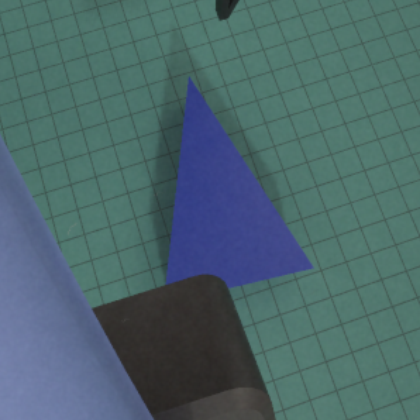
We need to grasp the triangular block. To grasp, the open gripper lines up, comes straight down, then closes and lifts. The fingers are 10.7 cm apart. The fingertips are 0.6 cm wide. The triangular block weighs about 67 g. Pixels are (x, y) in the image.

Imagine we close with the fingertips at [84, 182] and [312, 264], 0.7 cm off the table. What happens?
It's held firmly, and lifts cleanly.
